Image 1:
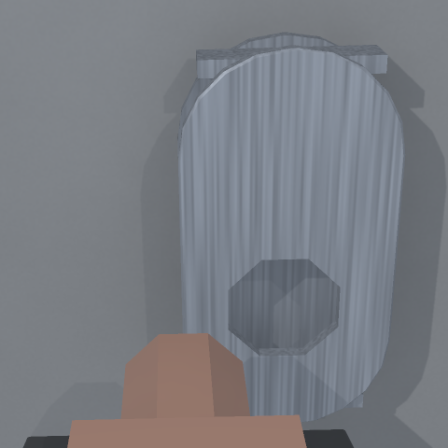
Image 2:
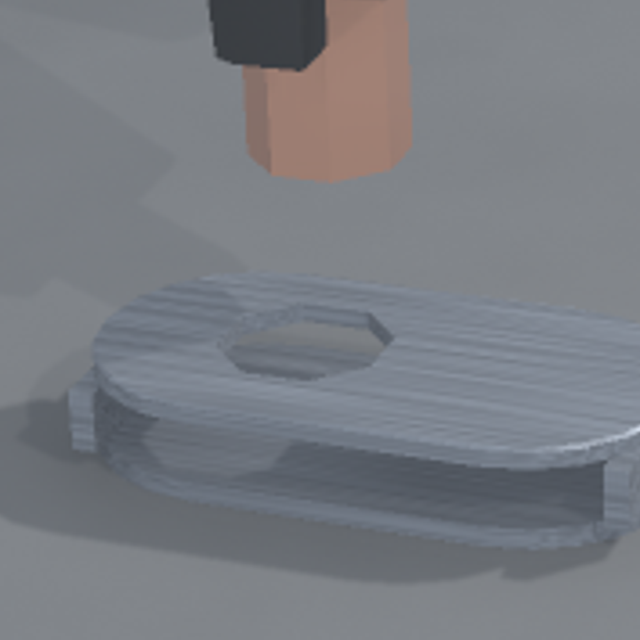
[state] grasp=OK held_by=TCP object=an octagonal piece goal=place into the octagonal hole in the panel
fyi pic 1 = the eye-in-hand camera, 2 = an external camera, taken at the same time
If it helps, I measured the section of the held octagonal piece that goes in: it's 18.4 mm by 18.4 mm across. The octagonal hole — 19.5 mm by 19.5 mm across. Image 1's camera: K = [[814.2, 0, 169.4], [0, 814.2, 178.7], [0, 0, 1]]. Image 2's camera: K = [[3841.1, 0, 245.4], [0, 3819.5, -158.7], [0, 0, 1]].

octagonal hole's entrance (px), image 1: [283, 308]
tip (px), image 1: [184, 383]
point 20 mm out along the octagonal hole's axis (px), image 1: [300, 376]
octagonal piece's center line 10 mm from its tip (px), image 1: [185, 424]
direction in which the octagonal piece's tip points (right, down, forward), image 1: [0.00, -0.37, 0.93]
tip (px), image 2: [330, 149]
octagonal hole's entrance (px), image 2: [305, 341]
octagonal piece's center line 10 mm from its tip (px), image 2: [326, 72]
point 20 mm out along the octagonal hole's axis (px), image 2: [296, 184]
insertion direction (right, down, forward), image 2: [0.05, 0.95, 0.31]
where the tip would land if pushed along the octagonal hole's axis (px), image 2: [336, 276]
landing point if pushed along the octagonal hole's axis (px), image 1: [183, 326]

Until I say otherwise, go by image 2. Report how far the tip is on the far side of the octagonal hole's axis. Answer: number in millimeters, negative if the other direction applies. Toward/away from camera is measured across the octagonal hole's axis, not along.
17.6

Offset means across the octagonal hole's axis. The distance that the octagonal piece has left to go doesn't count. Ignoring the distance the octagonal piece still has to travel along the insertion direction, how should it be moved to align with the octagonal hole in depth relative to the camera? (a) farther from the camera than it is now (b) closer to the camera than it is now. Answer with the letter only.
b
